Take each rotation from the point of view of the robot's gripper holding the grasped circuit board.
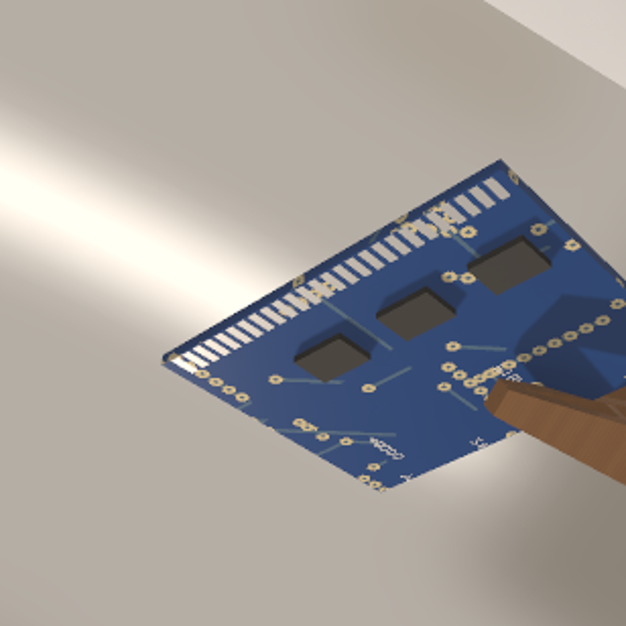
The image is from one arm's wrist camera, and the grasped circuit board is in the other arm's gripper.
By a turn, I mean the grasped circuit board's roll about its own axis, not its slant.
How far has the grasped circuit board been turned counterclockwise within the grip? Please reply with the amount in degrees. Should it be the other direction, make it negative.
30.0
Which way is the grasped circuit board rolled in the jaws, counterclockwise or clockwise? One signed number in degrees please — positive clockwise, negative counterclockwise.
-30.0
